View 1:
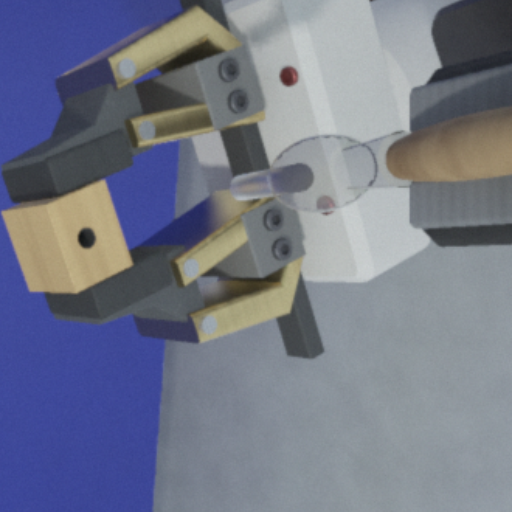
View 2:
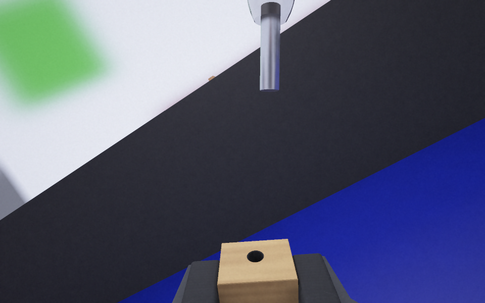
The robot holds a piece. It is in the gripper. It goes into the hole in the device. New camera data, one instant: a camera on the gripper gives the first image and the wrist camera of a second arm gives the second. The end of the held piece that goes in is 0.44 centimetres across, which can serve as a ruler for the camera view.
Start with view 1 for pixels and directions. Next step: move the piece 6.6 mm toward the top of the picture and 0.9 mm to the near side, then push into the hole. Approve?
No. That move goes the wrong way. Swing the piece's back end 16.1 degrees to the far side, pivoting on its leading end. Move the piece 6.6 mm toward the bottom of the picture and 0.9 mm to the near side. Then slide it straight in.
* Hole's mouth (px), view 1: (86, 238)
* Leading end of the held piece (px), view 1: (241, 187)
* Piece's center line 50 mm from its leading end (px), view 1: (460, 149)
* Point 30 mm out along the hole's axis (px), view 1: (173, 231)
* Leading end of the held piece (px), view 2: (269, 90)
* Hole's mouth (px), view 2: (255, 256)
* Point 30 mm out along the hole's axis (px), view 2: (247, 161)
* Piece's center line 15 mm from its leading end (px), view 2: (270, 22)
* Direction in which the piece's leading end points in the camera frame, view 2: [-0.01, 1.00, 0.07]
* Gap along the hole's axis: 47.8 mm
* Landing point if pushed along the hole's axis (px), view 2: (277, 261)
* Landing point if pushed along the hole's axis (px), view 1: (87, 208)
